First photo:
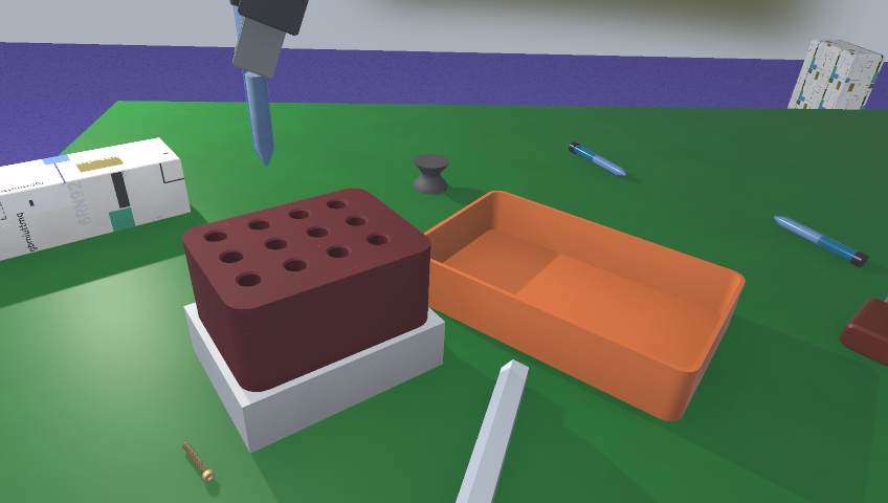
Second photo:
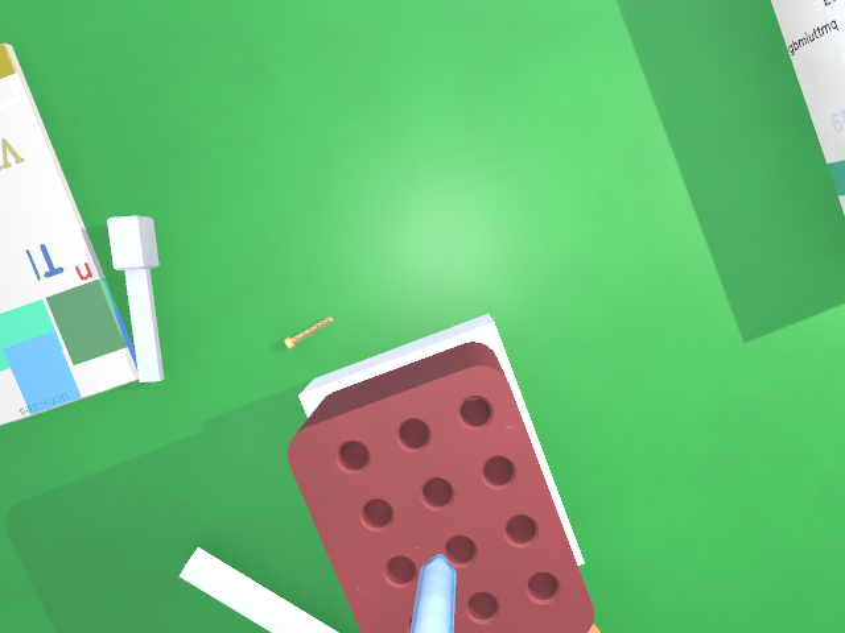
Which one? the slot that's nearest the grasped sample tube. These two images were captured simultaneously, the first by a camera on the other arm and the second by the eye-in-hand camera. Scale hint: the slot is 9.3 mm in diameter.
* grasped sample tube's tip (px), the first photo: (266, 164)
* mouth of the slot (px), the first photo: (276, 243)
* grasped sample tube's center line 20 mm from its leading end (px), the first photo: (260, 119)
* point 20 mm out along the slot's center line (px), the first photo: (272, 203)
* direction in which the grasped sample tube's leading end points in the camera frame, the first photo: [-0.05, 0.82, 0.57]
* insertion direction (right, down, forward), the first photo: [-0.05, 0.85, 0.53]
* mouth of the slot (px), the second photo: (437, 494)
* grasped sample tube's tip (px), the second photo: (439, 558)
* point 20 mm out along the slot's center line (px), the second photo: (435, 525)
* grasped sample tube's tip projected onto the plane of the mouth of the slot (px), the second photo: (441, 492)
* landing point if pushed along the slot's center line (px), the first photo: (275, 241)

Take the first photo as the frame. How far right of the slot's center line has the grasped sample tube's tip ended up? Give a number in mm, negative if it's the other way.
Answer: 0

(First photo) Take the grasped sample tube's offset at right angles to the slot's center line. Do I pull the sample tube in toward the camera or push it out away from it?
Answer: Pull it in toward the camera, 1 mm.

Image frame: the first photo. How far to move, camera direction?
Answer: 1 mm toward the camera.

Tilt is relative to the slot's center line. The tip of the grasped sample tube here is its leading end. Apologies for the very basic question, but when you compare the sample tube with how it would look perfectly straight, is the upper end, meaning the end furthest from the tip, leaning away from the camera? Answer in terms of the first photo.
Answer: No

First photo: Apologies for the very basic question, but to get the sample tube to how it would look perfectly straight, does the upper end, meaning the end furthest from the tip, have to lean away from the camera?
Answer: Yes

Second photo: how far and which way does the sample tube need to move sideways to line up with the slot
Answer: 1 mm left

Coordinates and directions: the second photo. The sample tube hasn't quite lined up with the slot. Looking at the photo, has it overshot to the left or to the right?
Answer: It has overshot to the right.

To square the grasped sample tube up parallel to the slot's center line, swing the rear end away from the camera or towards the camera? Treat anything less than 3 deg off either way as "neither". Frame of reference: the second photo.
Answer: neither
